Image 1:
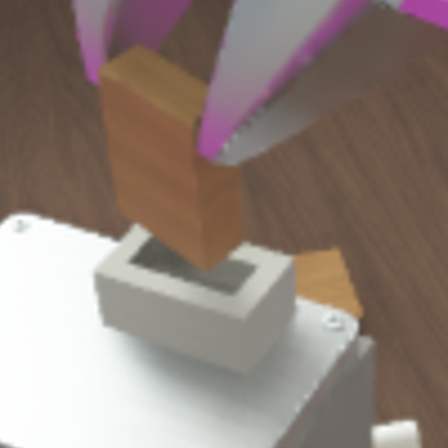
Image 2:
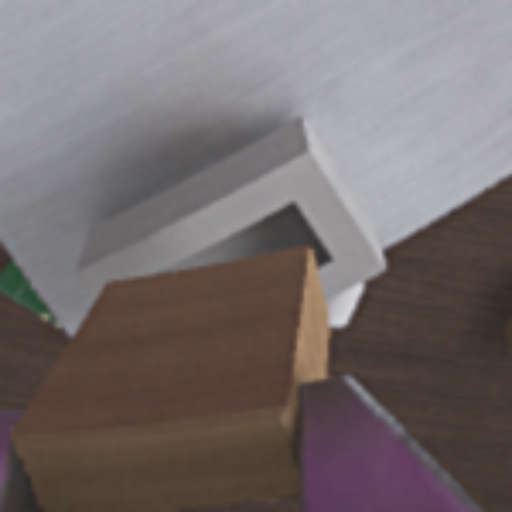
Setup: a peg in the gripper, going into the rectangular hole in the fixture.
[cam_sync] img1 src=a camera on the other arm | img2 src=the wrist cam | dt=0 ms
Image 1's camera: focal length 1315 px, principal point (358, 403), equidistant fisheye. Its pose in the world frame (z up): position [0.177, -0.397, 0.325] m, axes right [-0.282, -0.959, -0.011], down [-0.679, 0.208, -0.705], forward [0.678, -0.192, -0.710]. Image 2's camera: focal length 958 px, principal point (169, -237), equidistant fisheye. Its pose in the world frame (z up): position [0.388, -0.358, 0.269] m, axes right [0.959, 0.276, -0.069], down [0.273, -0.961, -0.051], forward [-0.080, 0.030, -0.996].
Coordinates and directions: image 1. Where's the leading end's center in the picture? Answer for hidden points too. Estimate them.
(180, 229)

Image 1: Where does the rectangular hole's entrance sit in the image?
(192, 264)

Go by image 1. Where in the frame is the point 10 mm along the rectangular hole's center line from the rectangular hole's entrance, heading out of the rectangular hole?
(187, 228)

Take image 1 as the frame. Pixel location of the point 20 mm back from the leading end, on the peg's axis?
(172, 161)

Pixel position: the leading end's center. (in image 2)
(217, 298)

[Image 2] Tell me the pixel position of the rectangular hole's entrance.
(229, 275)

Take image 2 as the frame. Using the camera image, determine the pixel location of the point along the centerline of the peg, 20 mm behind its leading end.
(193, 371)

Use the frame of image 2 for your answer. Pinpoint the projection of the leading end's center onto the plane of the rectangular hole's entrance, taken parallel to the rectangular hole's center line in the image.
(219, 261)

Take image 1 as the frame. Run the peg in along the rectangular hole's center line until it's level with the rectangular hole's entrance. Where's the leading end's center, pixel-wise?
(185, 271)

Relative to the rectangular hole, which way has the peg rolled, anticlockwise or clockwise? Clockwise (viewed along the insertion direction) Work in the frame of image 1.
Clockwise

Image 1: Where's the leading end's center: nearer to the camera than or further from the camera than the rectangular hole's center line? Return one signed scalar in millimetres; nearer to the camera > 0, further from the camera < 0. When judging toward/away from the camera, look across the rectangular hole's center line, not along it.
2.3

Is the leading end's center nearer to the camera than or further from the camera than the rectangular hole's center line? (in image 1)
Nearer

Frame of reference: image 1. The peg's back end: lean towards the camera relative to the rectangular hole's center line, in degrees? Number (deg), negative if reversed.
7

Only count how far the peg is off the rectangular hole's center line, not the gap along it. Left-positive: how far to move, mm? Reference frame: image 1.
-1.7 mm

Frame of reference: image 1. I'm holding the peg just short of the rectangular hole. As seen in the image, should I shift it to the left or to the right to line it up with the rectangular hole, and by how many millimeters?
To the right, 1.7 mm

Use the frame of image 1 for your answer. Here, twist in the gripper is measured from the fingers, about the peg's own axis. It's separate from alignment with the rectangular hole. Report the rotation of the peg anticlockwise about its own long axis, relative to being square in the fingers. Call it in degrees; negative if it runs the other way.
1

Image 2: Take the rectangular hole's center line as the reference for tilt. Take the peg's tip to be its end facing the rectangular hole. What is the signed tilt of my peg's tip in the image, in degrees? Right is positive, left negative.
7°

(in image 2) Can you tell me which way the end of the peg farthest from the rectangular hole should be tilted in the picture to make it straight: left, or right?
Right
